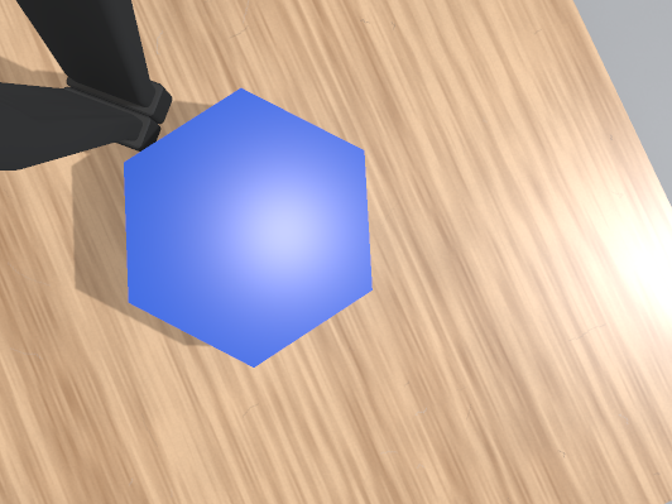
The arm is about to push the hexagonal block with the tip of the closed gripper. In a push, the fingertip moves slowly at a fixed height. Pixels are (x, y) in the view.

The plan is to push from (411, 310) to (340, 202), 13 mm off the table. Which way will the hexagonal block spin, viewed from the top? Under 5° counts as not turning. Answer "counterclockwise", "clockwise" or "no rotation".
counterclockwise

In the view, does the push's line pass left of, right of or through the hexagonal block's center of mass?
Right of it

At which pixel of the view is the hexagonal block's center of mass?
(250, 226)
